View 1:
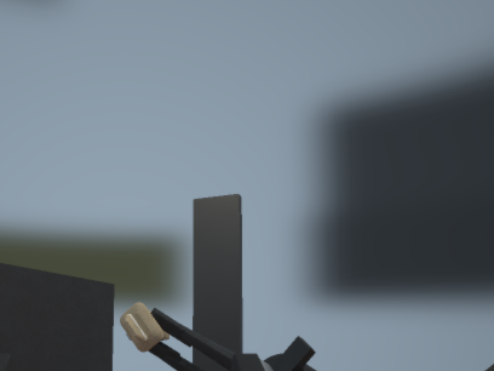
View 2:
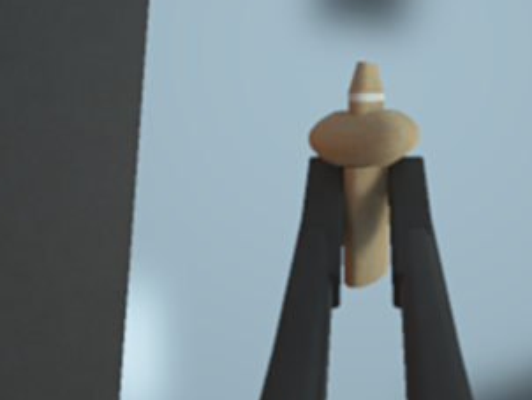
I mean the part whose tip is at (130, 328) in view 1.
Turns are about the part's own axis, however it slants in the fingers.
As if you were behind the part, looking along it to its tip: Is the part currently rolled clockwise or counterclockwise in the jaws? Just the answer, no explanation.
counterclockwise
